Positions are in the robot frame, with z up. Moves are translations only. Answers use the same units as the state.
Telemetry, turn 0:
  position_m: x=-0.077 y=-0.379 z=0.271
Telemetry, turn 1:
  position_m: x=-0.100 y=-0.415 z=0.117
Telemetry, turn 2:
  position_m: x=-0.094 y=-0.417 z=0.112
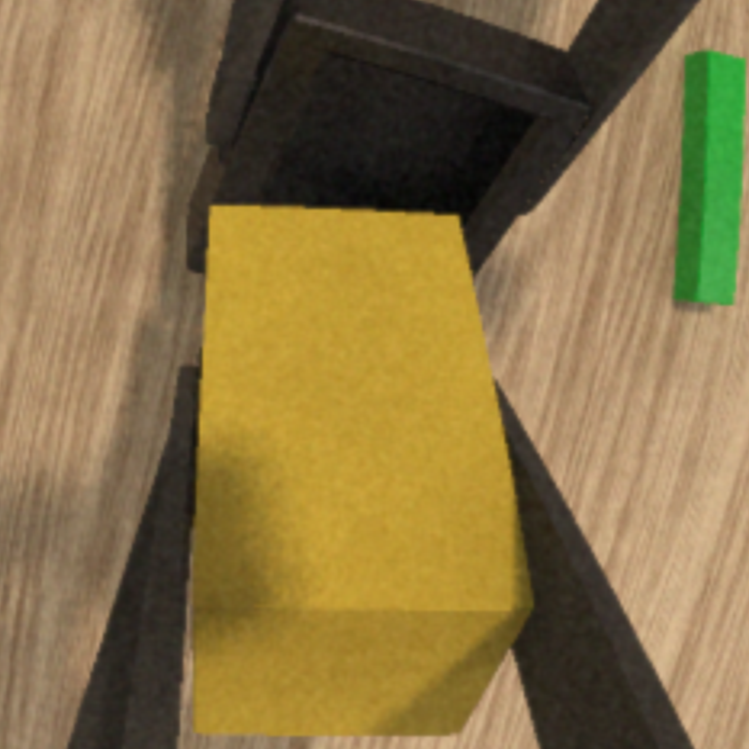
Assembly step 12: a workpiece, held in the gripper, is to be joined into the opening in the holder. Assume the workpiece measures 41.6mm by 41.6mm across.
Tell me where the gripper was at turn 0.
x=-0.077 y=-0.379 z=0.271
